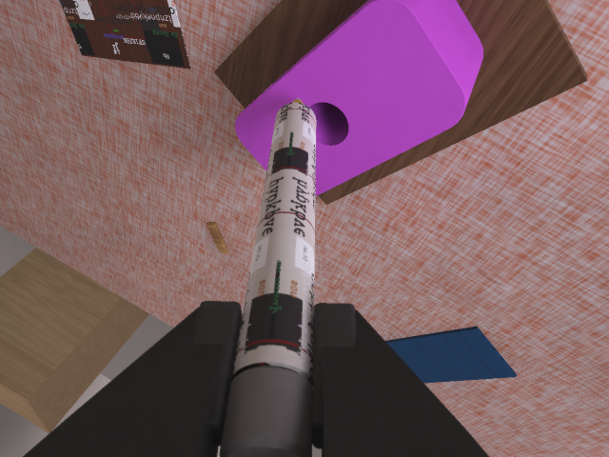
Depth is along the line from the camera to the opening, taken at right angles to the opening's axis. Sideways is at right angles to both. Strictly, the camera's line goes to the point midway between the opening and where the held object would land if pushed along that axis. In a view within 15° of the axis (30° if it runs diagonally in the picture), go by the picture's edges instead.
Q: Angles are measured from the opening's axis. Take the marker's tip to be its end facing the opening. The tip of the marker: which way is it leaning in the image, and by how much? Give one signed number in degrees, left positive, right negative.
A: 16.1°

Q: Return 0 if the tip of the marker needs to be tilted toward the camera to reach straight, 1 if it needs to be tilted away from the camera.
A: 0

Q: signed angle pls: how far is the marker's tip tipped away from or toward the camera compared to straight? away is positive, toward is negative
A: +16.3°

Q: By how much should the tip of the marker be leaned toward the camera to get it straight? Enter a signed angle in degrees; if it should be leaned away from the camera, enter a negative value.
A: 16.3°

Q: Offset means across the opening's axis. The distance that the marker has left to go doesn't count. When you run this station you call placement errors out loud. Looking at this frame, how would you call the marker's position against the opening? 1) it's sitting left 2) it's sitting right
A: 1

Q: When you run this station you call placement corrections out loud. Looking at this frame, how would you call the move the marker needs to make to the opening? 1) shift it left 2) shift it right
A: 2

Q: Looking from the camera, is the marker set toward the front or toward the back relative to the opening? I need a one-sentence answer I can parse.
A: It is set toward the front.
